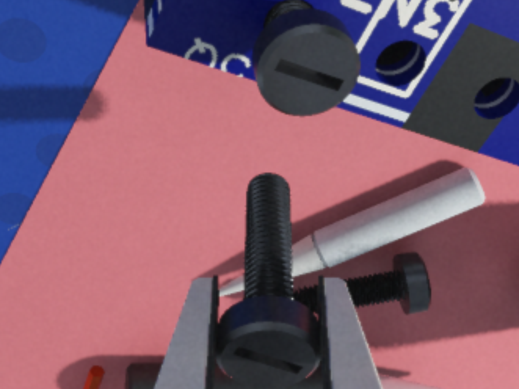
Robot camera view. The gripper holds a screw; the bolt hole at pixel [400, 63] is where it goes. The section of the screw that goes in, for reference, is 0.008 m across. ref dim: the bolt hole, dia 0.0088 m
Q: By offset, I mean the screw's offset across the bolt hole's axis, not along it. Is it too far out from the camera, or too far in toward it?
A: Too far out from the camera, 13.6 mm.
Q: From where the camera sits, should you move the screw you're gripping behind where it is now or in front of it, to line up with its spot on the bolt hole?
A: In front
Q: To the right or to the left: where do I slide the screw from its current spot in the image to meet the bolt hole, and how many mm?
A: To the right, 29.0 mm
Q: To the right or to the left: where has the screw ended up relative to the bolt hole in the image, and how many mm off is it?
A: To the left, 29.0 mm
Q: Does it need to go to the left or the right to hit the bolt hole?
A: right
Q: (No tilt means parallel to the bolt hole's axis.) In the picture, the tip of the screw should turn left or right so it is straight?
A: left
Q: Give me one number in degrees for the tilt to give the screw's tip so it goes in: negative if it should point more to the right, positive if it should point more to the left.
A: +8.2°
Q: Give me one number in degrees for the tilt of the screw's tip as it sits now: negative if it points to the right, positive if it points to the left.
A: -8.2°
